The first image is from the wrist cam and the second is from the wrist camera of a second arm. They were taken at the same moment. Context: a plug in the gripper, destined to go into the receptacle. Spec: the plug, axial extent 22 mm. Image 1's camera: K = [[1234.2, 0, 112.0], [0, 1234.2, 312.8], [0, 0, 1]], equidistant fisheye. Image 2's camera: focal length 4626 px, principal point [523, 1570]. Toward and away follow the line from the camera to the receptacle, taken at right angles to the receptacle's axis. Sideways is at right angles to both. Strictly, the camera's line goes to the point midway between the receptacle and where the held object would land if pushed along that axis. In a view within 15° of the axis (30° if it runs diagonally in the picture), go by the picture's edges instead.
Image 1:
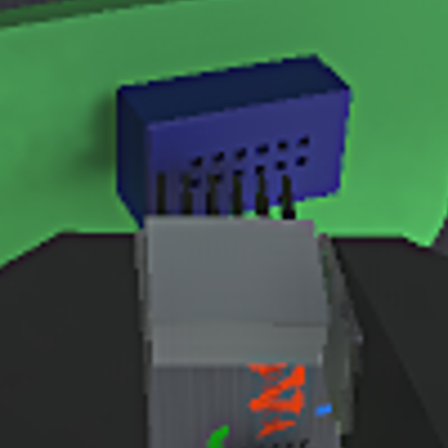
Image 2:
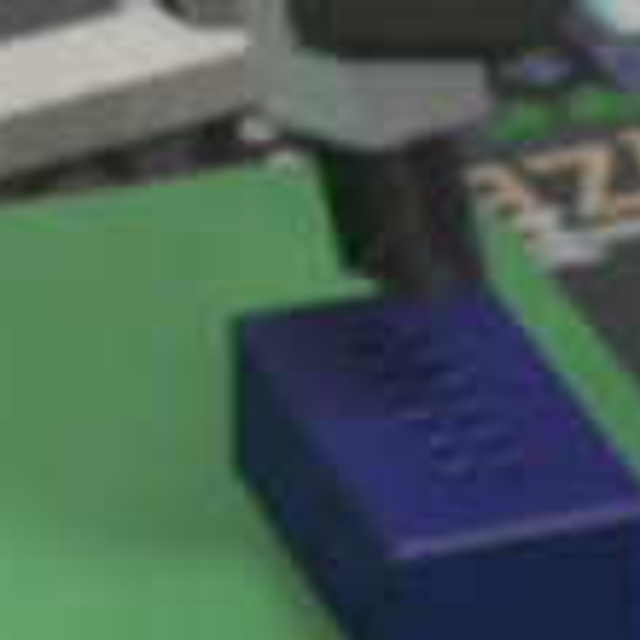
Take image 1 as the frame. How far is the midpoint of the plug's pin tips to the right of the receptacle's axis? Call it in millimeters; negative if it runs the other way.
-3.8
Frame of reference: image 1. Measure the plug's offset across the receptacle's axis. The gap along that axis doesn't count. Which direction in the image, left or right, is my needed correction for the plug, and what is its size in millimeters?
Right, 3.8 mm
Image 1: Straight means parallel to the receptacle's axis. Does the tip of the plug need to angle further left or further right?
Further left
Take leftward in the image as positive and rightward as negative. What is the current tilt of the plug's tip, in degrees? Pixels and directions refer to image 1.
-21.1°
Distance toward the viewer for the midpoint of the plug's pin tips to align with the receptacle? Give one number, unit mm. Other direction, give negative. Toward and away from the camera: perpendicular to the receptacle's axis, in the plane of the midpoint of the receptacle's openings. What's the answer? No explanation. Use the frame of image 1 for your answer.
-3.4
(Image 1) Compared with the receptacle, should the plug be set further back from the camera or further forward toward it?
Further back
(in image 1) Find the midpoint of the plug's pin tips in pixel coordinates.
[222, 185]
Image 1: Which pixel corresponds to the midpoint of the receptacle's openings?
[250, 162]
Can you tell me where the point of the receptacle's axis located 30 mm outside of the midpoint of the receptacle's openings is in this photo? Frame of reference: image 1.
[394, 335]
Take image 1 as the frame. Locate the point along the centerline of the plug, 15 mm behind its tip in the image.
[232, 291]
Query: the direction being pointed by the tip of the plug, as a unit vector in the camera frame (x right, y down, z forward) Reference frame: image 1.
[0.00, -0.74, 0.68]
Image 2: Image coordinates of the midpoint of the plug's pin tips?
[415, 281]
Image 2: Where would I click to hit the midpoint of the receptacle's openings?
[440, 403]
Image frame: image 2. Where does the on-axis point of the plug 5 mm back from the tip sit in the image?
[390, 178]
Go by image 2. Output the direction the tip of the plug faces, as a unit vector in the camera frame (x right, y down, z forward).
[0.23, 0.87, 0.44]
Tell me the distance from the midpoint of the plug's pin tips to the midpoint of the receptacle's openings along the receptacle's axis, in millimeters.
3.8
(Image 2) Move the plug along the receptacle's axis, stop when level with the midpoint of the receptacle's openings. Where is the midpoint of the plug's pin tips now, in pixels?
[415, 352]
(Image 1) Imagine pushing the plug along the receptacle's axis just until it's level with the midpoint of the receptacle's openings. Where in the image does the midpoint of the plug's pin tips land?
[207, 167]
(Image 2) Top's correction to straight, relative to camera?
16.6° toward the camera.
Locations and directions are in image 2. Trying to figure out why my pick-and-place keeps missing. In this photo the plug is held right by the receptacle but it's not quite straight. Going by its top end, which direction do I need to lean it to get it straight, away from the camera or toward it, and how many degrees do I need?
Toward the camera, 16.6°
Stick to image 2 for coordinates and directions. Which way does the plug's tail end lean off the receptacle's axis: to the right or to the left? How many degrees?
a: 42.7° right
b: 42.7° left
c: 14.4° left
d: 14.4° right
c
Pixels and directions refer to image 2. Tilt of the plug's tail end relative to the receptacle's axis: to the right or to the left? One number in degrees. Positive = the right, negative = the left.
-14.4
